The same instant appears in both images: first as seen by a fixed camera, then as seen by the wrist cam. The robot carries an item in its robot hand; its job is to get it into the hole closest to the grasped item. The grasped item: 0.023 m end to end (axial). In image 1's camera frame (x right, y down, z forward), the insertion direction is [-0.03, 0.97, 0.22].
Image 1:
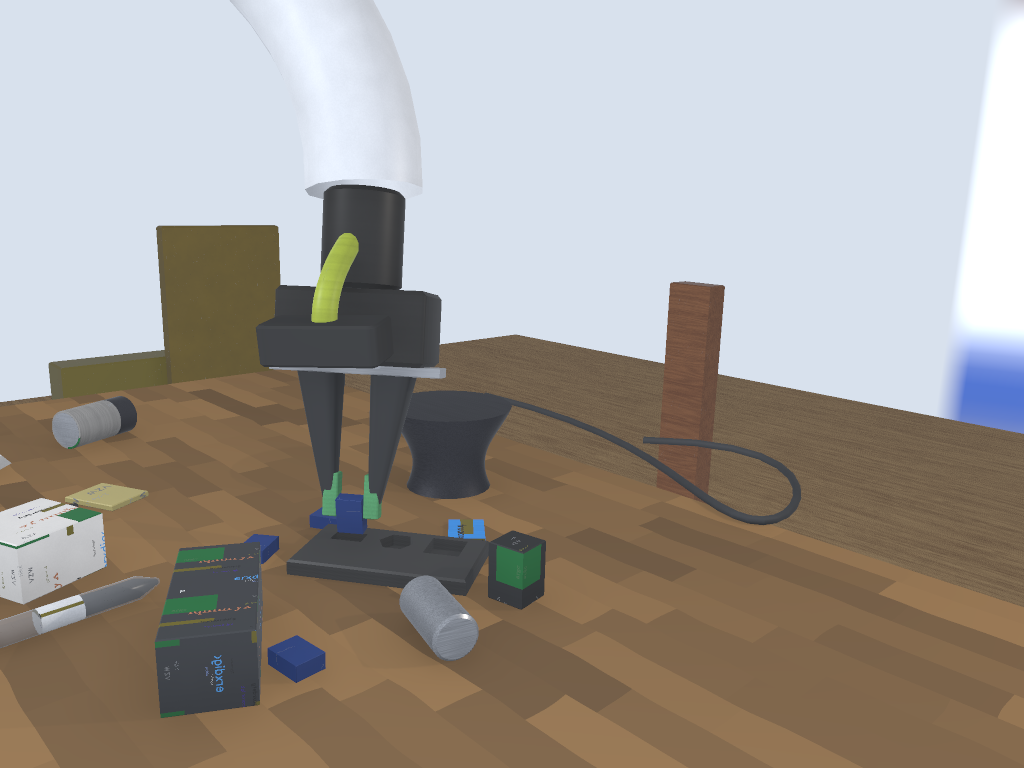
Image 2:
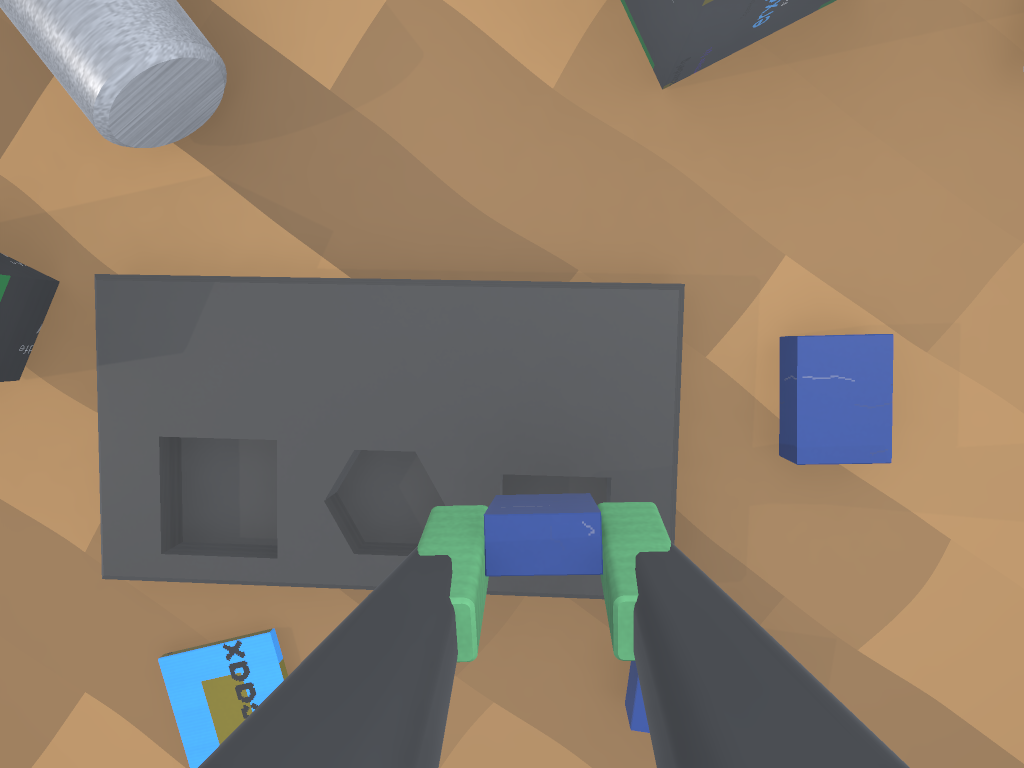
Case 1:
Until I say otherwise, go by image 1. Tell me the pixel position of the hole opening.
[349, 536]
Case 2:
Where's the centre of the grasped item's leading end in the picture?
[352, 530]
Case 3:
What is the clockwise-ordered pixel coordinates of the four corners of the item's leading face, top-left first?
[342, 525], [367, 527], [363, 534], [337, 532]
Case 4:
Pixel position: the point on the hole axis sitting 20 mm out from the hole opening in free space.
[348, 506]
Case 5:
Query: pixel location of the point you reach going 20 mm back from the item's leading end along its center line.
[350, 501]
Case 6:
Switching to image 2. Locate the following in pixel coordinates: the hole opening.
[554, 509]
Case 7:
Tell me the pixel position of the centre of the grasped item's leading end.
[543, 518]
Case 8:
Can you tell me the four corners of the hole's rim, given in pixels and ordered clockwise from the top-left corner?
[500, 474], [611, 477], [609, 543], [499, 539]
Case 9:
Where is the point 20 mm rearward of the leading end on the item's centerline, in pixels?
[543, 540]
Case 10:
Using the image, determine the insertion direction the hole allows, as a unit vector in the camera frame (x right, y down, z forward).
[0.05, -0.07, 1.00]
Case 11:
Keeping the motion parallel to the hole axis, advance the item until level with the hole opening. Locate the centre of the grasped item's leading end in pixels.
[543, 512]
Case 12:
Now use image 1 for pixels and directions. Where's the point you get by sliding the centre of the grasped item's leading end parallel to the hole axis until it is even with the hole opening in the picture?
[352, 536]
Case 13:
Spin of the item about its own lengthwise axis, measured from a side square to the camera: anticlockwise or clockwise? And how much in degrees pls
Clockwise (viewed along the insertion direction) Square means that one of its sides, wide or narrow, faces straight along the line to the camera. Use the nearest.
Clockwise, 21 degrees
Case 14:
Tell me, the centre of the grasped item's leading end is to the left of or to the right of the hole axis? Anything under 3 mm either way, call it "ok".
ok
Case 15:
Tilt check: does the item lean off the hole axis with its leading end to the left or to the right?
Right
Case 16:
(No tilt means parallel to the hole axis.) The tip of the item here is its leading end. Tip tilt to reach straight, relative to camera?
6° toward the camera.
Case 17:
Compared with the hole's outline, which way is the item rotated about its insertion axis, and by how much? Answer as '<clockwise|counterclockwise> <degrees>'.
counterclockwise 3
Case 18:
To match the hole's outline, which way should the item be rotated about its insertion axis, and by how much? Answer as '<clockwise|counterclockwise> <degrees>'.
clockwise 3
